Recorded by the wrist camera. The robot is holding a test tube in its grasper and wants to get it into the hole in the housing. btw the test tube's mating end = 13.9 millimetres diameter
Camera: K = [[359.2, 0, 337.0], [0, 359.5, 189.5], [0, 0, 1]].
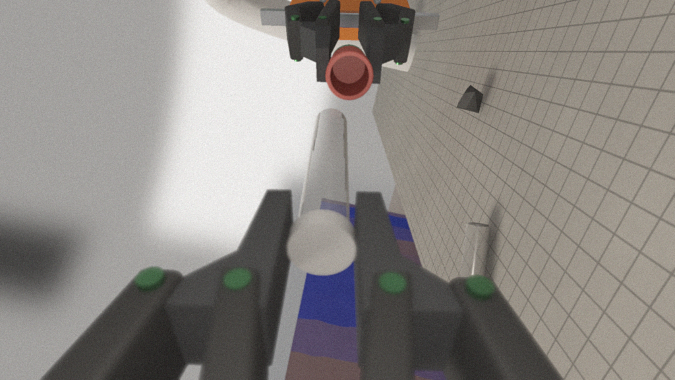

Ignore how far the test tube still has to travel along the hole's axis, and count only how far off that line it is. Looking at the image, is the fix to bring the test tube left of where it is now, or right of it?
The fix is to bring it right.
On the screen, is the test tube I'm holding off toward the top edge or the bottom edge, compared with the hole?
bottom
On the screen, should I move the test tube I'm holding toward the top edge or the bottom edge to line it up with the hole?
top
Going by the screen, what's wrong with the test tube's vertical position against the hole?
It's low
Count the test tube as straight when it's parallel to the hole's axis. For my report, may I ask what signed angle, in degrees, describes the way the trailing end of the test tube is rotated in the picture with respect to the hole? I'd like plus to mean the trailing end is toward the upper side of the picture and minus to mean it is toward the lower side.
-8°
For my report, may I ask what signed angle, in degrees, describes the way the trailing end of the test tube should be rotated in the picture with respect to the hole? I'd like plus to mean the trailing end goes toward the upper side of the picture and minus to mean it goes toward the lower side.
+8°
